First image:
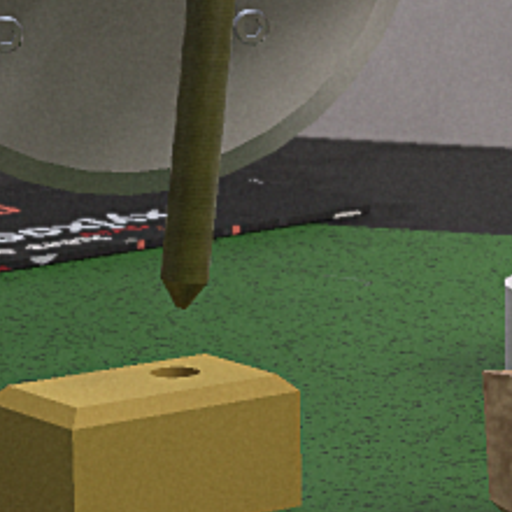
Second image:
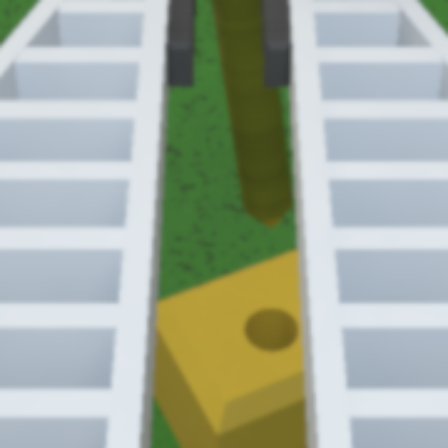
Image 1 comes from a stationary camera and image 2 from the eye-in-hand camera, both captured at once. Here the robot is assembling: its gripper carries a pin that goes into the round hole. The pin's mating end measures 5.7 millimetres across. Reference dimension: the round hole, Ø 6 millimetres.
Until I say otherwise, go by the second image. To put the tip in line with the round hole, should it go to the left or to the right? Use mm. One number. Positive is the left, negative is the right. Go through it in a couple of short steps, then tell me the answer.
Tip at [271, 222], round hole at [271, 329]
Gap along the axis ≈ 9.2 mm
Pushed straight in, it lands at [269, 280]
Its miss has a component of 3.1 px to the left
Scale that way ≈ 8.9 px/mm
Offset = 3.1 / 8.9 = 0.3 mm
Final answer: -0.3
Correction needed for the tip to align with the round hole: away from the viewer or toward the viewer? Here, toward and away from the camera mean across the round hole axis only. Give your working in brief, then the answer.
The second image: tip at [271, 222], round hole at [271, 329]
The first image: tip at [181, 307], round hole at [174, 372]
Let g be the gap along the axis, d the offset away from the second image's camera, and s the offset to the right in the second image
s ≈ -0.3 mm
In the second image it looks 11.3 mm out along the axis: 0.64 g + 0.77 d = 11.3
In the first image it looks 7.5 mm out along the axis: 0.98 g - 0.21 d - 0.02 s = 7.5
Solving: g = 9.2 mm, d = 7.1 mm
Final answer: Toward
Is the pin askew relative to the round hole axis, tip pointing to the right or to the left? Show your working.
Tip at [271, 222]
20 mm back along its center line: [251, 85]
If it were straight, that would be at [274, 85]
The difference has a component of 22.3 px to the left
At about 9.7 px/mm, that's 22.3 / 9.7 = 2.3 mm
Its upper end leans asin(2.3 / 20) = 7° that way, so its tip points to the right
Final answer: Right
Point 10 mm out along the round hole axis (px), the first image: [173, 290]
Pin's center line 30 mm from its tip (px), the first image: [205, 53]
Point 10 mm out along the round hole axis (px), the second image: [273, 266]
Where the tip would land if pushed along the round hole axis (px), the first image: [183, 384]
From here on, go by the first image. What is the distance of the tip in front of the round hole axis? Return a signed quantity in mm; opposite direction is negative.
7.0
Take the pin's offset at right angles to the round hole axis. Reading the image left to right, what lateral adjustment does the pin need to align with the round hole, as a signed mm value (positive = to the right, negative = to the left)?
-1.0 mm
